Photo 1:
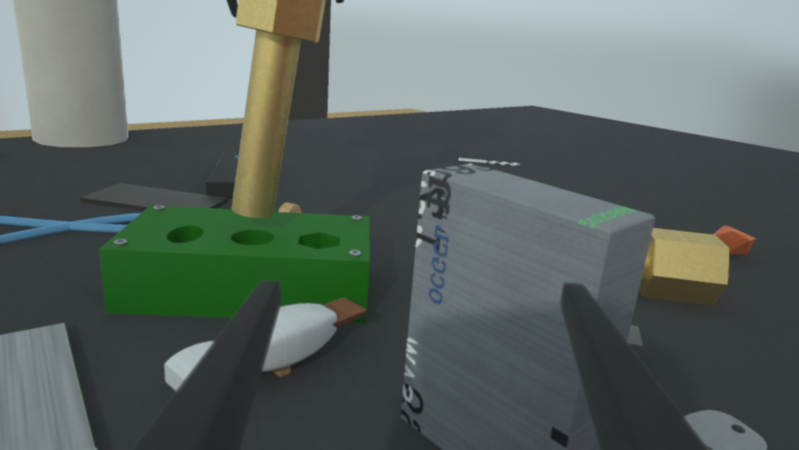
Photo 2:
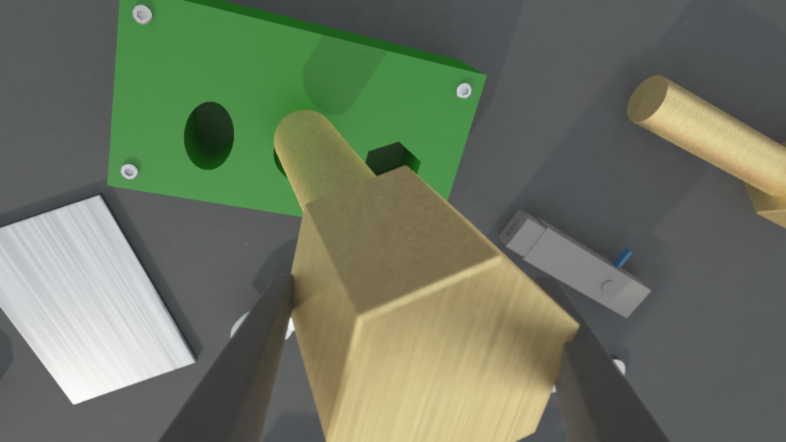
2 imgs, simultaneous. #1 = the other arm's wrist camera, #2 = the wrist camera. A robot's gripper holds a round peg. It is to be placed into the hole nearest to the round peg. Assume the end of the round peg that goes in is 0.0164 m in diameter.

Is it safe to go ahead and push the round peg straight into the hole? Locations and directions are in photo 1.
Not yet. Tilt the round peg's tail end 8° left, pivoting on its tip. Shift the round peg 6.8 mm toward the camera. Then slide it straight in.
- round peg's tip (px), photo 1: (252, 211)
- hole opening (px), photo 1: (252, 237)
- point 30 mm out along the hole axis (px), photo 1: (252, 162)
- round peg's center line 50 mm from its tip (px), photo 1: (271, 85)
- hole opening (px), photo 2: (303, 154)
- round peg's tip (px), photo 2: (304, 140)
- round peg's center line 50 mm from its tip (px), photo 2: (351, 213)
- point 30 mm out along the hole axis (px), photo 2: (307, 194)
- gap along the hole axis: 8.5 mm
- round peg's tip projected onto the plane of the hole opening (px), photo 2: (304, 131)
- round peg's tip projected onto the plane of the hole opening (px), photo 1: (252, 231)
